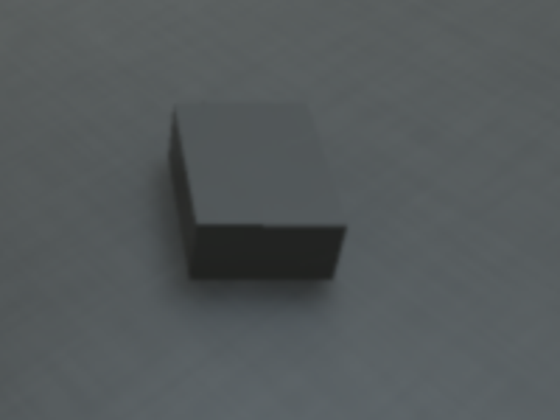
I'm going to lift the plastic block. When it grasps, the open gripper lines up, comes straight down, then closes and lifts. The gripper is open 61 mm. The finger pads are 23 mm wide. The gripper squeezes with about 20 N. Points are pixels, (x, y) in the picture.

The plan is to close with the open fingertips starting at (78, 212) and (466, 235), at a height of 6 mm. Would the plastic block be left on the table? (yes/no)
no
